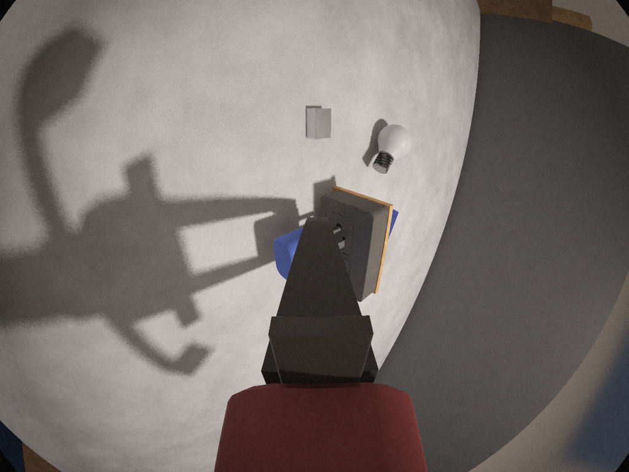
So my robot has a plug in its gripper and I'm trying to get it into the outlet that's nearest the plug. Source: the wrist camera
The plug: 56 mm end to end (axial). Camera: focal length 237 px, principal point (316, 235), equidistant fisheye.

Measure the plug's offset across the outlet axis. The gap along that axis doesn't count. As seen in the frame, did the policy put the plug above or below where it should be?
Below

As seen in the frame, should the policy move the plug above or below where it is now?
Above
